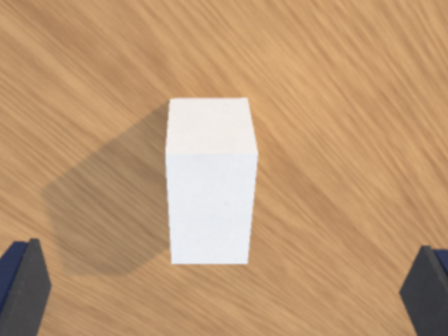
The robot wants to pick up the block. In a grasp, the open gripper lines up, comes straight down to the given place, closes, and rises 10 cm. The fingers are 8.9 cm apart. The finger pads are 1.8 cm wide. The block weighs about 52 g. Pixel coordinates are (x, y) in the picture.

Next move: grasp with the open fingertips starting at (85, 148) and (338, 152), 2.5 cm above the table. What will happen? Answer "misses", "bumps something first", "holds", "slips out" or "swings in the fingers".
holds
